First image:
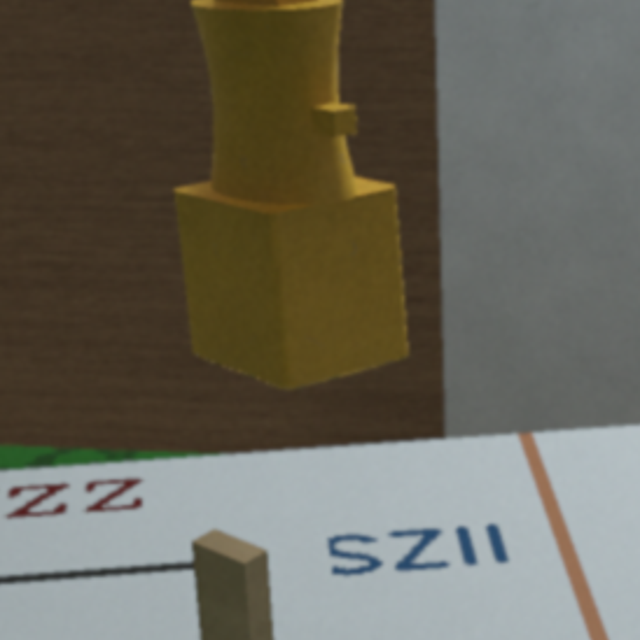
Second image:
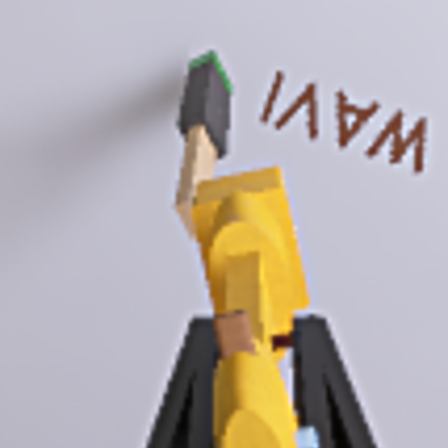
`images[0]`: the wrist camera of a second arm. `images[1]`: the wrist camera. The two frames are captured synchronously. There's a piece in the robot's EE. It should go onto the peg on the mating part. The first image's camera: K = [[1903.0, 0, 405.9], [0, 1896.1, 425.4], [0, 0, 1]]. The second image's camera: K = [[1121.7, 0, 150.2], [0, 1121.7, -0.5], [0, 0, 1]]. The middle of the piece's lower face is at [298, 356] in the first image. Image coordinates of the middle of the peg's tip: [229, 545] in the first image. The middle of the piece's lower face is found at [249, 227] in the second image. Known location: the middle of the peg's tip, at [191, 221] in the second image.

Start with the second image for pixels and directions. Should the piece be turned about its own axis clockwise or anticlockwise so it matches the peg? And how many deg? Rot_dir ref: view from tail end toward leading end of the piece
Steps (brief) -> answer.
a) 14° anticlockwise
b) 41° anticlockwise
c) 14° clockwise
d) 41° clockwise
Across its leading end, its midline runs from [206, 236] to [292, 218]
Matched to the peg, that would run from [209, 246] to [288, 208]
So it's rolled about 14° clockwise
Final answer: a
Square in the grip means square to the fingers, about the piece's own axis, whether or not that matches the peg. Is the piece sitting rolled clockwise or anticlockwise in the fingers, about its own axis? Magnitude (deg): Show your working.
Across its leading end, its midline runs from [206, 236] to [292, 218]
Square in the fingers, that would run from [205, 228] to [293, 226]
So it's rolled about 10° anticlockwise
Final answer: 10° anticlockwise
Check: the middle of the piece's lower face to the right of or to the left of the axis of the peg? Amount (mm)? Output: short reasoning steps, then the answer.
Leading end at [249, 227], peg at [191, 221]
Gap along the axis ≈ 16.3 mm
Pushed straight on, it lands at [249, 192]
Its miss has a component of 55.8 px to the right
Scale that way ≈ 5.55 px/mm
Offset = 55.8 / 5.55 = 10.1 mm
Final answer: 10.1 mm right
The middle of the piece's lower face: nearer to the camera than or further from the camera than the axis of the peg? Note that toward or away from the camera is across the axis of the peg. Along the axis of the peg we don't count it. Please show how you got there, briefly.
The second image: leading end at [249, 227], peg at [191, 221]
The first image: leading end at [298, 356], peg at [229, 545]
Let g be the gap along the axis, d the offset away from the second image's camera, and s the offset to the right in the second image
s ≈ 10.1 mm
In the second image it looks -0.3 mm out along the axis: 0.38 g + 0.92 d - 0.06 s = -0.3
In the first image it looks 18.3 mm out along the axis: 0.87 g - 0.48 d + 0.11 s = 18.3
Solving: g = 16.2 mm, d = -6.4 mm
Final answer: nearer
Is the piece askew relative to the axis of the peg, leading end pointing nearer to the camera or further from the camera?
further
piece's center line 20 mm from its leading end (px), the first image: [280, 158]
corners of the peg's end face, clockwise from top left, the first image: [191, 541], [214, 528], [267, 550], [244, 563]
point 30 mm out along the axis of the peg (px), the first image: [206, 263]
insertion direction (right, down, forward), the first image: [0.03, 0.90, 0.44]
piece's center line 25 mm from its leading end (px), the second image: [250, 272]
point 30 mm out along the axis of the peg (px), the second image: [181, 294]
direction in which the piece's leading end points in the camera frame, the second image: [0.08, -0.06, 1.00]
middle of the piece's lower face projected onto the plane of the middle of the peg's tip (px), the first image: [307, 499]
